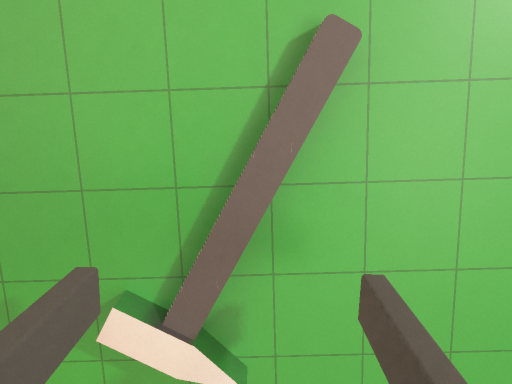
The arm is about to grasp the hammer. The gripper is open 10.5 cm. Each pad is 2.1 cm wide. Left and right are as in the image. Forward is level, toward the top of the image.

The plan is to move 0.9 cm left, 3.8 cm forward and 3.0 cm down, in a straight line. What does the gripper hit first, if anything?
Nothing
